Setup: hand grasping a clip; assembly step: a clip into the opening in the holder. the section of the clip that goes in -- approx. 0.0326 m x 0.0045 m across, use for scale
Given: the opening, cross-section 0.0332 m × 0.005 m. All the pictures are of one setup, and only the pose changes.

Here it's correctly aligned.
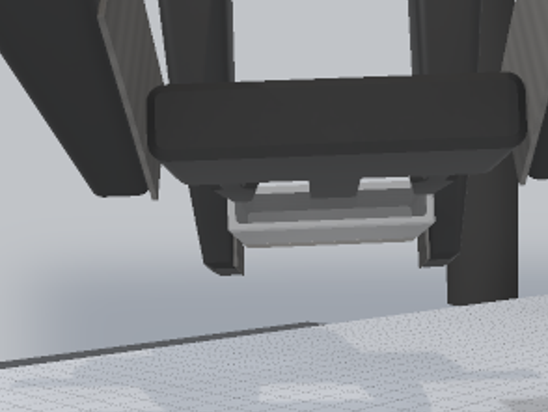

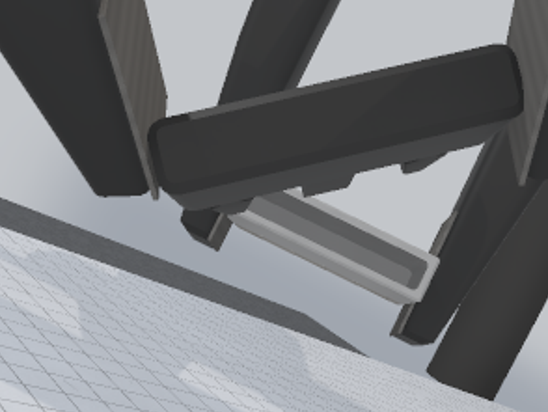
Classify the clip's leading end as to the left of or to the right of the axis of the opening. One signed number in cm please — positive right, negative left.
-0.08
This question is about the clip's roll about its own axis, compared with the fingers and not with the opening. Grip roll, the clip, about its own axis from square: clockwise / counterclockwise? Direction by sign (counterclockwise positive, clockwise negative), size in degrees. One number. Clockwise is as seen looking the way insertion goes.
11.1
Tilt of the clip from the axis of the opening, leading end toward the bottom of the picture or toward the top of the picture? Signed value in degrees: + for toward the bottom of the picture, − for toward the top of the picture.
-1.2
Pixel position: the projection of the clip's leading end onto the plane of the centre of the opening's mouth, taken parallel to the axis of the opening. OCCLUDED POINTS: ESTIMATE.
(322, 189)
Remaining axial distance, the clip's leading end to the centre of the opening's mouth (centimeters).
Hard to tell from nearly end-on: roughly 0.80 to 2.30 cm. A side view would settle it.

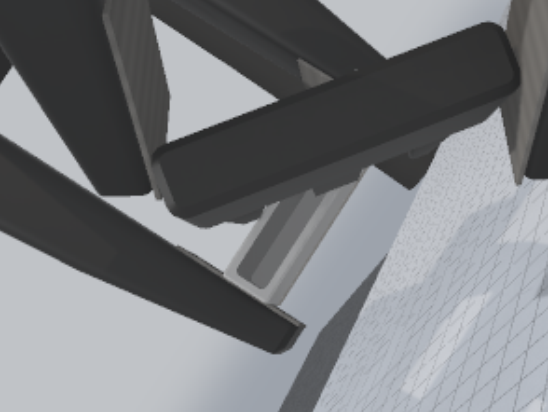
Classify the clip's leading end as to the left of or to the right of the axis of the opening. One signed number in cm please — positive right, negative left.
0.28
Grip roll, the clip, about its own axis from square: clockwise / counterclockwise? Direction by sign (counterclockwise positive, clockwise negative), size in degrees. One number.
18.9
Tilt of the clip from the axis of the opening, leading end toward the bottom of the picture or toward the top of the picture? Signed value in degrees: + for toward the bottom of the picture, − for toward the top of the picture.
-2.1
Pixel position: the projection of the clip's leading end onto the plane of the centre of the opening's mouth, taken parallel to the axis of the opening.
(331, 174)
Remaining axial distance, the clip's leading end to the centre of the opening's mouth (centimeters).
Hard to tell from nearly end-on: roughly 0.00 to 1.10 cm. A side view would settle it.

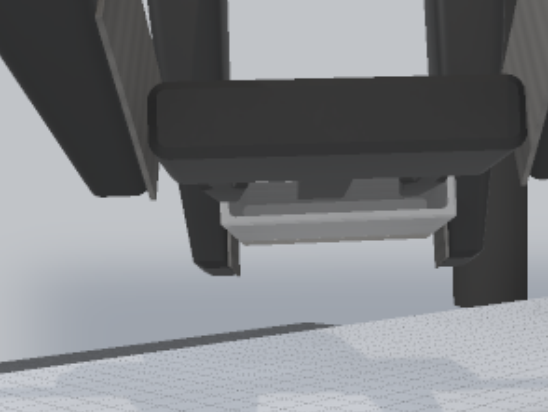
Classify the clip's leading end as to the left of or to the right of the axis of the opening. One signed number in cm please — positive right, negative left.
-0.28
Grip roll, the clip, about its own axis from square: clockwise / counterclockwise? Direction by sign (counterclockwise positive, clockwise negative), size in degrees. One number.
0.0
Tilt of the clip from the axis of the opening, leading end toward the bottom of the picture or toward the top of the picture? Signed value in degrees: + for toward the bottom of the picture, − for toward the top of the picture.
0.2
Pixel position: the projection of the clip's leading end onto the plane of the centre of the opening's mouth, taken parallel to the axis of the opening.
(319, 190)
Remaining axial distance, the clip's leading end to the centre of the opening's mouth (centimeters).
Hard to tell from nearly end-on: roughly 0.40 to 1.80 cm. A side view would settle it.

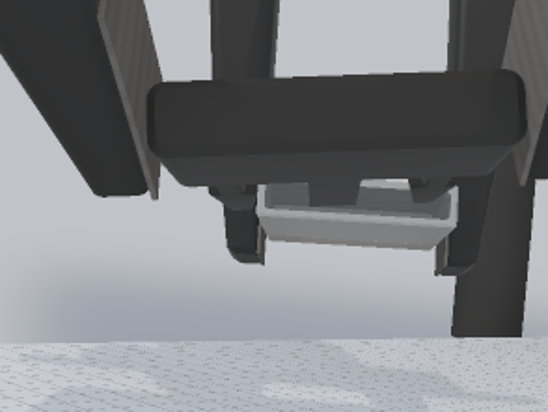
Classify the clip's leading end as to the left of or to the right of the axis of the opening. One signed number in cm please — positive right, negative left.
-0.50
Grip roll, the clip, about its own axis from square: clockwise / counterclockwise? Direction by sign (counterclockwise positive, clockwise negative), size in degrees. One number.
0.0
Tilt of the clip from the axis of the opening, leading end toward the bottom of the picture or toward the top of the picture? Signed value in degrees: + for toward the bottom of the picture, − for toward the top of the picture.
0.0
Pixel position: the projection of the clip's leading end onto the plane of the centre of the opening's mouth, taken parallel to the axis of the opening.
(330, 221)
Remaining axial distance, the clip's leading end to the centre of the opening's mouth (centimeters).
Hard to tell from nearly end-on: roughly 2.60 to 4.30 cm. A side view would settle it.

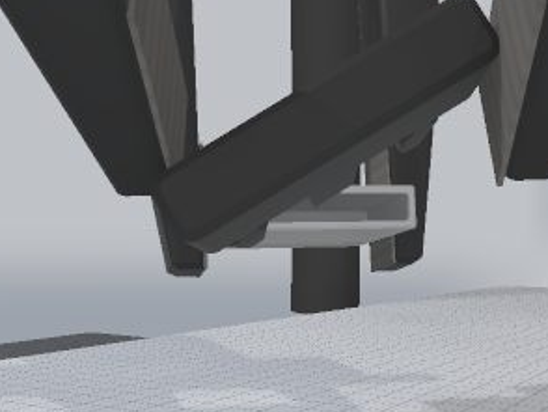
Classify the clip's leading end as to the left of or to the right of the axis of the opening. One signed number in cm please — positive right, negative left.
-0.53
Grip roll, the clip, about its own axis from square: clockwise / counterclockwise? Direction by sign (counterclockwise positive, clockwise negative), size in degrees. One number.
29.4
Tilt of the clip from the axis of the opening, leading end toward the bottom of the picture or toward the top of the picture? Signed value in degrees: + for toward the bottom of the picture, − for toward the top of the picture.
-0.7
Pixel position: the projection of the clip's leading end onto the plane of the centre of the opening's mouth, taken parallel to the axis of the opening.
(289, 206)
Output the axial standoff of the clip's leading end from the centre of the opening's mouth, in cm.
2.57 cm
